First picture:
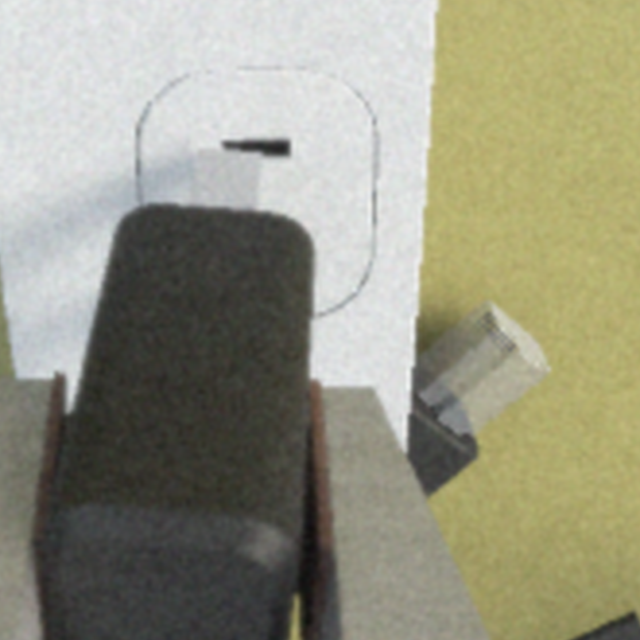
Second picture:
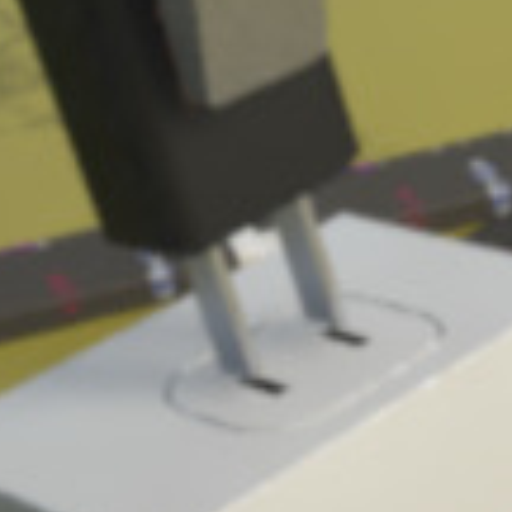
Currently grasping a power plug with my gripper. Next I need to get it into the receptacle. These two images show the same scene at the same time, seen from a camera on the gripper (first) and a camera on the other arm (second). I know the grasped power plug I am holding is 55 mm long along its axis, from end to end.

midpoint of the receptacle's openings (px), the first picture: (257, 202)
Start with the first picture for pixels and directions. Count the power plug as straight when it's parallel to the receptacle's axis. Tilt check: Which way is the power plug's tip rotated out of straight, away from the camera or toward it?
The tip is rotated 4° toward the camera.
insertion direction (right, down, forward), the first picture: [0.01, -0.64, 0.77]
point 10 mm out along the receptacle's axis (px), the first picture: (260, 257)
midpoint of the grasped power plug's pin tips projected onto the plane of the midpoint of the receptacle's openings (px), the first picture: (228, 202)
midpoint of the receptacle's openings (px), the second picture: (304, 360)
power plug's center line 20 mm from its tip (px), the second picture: (232, 190)
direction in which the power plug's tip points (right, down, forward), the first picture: [0.10, -0.69, 0.72]
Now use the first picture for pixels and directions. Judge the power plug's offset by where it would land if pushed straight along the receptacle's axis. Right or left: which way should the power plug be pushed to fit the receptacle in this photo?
It should be pushed to the right.
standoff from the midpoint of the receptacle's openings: 0.8 mm
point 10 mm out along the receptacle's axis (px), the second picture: (287, 281)
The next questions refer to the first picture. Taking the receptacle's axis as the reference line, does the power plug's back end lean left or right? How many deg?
5 degrees left
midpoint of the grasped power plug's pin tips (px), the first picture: (228, 207)
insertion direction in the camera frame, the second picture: [0.14, 0.90, 0.42]
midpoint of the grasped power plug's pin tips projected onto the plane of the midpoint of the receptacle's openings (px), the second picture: (287, 354)
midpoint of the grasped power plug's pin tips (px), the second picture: (286, 348)
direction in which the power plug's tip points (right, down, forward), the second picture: [0.25, 0.88, 0.40]
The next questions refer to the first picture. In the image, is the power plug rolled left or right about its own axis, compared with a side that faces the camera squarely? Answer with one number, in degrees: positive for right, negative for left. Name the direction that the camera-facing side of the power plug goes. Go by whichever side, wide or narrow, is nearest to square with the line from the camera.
-4
